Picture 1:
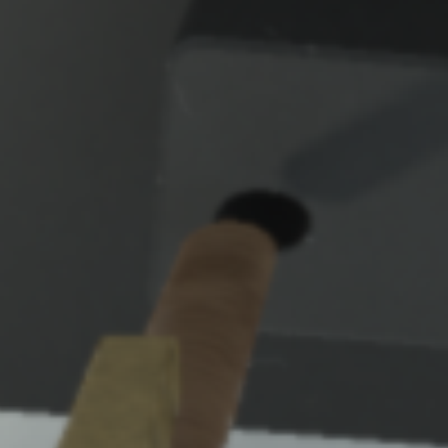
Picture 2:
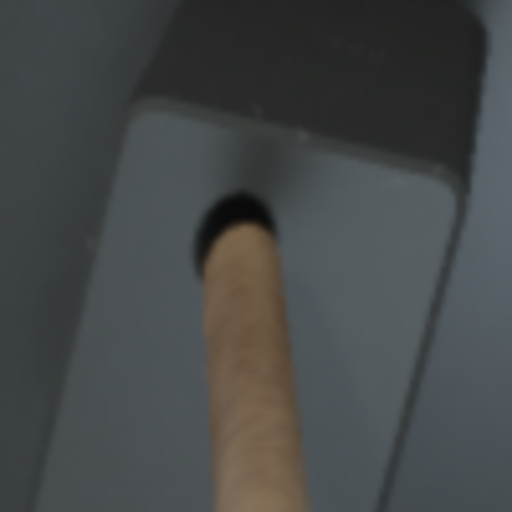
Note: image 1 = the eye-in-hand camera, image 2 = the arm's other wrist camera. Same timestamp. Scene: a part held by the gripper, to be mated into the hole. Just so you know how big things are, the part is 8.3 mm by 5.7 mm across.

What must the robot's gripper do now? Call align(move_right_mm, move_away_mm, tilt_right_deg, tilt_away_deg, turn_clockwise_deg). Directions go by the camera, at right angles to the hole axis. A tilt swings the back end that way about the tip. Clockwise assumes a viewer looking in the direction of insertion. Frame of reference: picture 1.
align(2.4, 1.1, 1, 9, 5)
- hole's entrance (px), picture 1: [263, 222]
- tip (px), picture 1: [228, 253]
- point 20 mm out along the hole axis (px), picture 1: [243, 314]
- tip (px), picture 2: [242, 275]
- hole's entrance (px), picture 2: [235, 244]
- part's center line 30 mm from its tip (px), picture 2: [258, 462]
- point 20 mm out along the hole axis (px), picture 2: [200, 345]
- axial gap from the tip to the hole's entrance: 11.1 mm
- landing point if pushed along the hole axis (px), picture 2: [259, 223]
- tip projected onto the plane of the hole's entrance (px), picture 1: [240, 205]
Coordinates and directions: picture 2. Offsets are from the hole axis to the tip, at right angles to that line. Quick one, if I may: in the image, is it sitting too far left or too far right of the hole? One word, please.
right
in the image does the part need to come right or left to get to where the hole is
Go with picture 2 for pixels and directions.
left
